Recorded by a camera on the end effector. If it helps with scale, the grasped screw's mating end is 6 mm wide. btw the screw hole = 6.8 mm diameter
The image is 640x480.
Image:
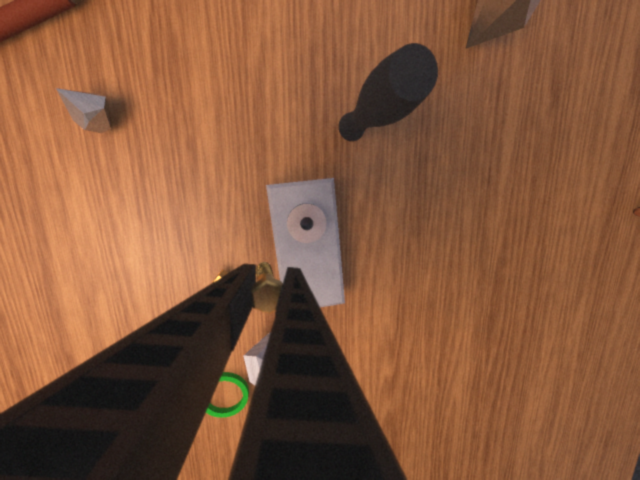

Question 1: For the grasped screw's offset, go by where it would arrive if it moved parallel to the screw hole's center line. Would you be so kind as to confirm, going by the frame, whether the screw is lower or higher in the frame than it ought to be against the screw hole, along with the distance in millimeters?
Lower, 13.6 mm
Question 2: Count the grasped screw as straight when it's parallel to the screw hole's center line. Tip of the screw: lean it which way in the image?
Right
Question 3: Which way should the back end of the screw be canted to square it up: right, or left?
It should be canted left.
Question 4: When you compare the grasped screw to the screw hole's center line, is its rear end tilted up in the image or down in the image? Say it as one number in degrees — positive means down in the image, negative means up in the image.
0
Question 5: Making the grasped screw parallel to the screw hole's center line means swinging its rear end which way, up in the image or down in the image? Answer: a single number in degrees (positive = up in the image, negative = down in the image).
0
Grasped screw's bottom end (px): (264,268)
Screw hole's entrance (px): (306,223)
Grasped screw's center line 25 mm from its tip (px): (268,294)
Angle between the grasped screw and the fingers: 16 degrees
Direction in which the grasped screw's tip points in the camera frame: [-0.26, -0.20, 0.94]
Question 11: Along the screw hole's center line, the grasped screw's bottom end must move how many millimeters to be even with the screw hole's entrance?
Unclear when looking along the axis: probably 18 to 31 mm. A look from the side would help.
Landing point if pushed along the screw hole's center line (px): (268,251)
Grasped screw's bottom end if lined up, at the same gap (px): (313,233)
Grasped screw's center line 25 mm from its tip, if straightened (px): (257,294)
